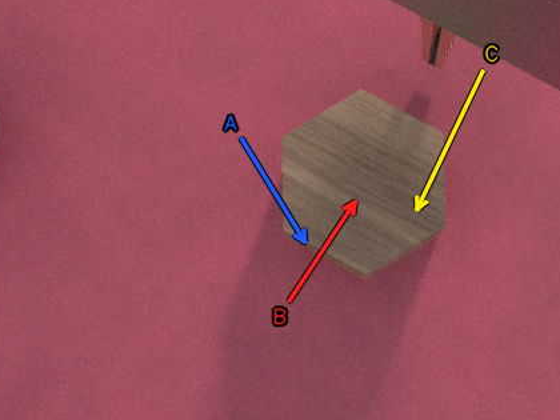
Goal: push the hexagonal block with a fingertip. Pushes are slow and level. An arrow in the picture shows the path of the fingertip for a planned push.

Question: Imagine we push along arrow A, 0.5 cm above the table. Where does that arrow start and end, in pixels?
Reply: From (241, 138) to (304, 241)

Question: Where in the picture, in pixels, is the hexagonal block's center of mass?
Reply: (363, 188)

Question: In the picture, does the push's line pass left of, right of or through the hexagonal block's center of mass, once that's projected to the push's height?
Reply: Left of it

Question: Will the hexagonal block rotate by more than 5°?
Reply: Yes
